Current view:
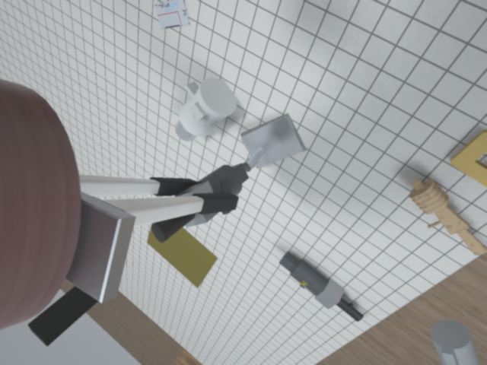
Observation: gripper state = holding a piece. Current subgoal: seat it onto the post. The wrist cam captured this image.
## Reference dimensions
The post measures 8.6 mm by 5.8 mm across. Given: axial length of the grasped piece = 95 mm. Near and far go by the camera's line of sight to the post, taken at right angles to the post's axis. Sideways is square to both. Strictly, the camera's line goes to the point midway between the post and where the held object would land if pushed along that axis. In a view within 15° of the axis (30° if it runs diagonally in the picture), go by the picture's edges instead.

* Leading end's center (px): [240, 172]
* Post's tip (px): [246, 167]
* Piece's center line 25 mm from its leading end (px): [224, 184]
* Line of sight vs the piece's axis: 35°
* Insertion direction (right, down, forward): [0.42, -0.47, 0.78]
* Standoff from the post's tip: 7.8 mm
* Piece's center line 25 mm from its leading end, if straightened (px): [225, 187]
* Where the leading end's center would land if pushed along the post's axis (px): [244, 167]

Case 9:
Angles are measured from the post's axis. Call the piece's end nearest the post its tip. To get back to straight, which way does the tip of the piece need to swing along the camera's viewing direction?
Toward the camera

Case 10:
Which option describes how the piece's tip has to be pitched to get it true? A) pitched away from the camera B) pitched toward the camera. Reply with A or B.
B

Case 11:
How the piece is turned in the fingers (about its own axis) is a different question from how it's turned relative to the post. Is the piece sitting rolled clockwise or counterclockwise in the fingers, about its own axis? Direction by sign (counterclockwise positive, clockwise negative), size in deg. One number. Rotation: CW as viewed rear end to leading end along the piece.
+32

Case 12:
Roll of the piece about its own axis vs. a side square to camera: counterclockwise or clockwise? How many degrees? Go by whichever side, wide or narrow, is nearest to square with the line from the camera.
15° clockwise

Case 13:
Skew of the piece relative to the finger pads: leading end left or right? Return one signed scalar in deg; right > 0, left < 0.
-3

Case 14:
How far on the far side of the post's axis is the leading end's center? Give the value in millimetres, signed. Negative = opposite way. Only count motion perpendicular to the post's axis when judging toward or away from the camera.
+1.6

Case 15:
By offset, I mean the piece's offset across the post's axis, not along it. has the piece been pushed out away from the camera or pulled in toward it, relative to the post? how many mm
pushed out away from the camera, 1.6 mm
